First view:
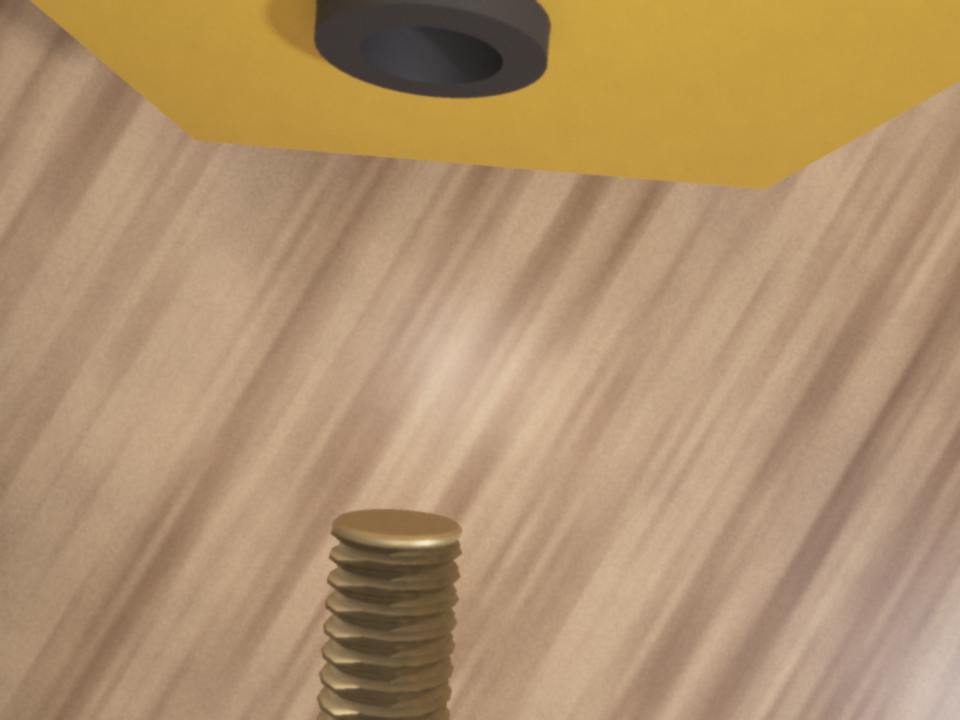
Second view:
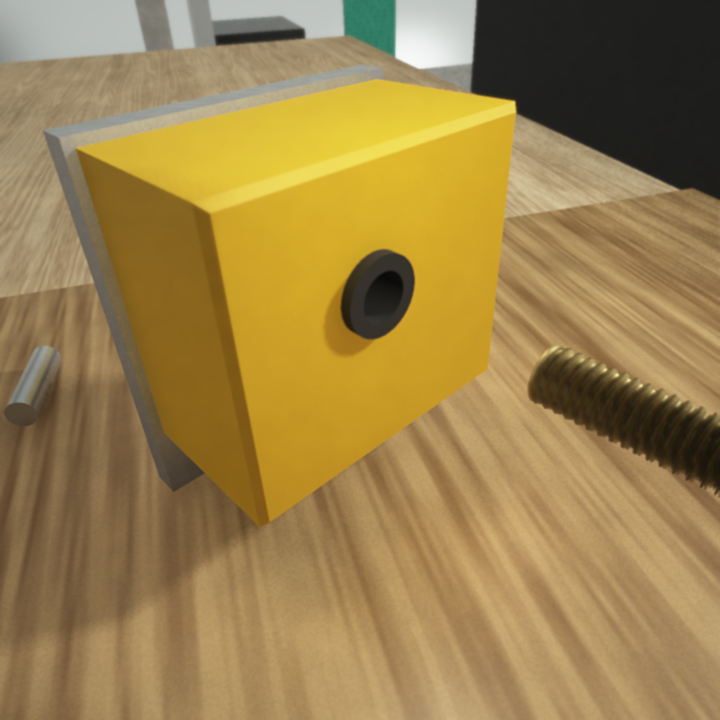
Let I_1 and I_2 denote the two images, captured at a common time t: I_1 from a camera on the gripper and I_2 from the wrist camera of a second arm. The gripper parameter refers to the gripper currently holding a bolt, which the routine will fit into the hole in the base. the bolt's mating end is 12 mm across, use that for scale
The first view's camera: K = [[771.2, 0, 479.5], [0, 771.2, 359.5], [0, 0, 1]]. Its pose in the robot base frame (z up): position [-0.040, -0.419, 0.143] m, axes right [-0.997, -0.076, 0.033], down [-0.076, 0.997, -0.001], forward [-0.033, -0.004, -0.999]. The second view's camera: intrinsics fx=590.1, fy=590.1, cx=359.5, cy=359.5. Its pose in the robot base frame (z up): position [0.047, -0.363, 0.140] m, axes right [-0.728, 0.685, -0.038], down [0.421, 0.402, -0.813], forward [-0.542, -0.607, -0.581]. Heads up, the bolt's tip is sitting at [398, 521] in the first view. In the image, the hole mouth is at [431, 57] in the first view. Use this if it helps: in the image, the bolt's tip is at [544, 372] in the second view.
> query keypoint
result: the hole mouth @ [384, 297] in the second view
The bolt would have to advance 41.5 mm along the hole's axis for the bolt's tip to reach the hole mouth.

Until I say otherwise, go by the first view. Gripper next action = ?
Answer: It's lined up and straight, so guide it straight in.
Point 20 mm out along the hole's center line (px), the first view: [414, 280]
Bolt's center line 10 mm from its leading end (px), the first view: [389, 633]
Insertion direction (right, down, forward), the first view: [0.08, -1.00, 0.00]
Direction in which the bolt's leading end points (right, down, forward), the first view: [0.08, -1.00, 0.00]
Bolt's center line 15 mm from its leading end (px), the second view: [622, 409]
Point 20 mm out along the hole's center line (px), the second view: [452, 330]
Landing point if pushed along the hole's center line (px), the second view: [384, 296]
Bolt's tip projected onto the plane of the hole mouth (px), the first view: [433, 57]
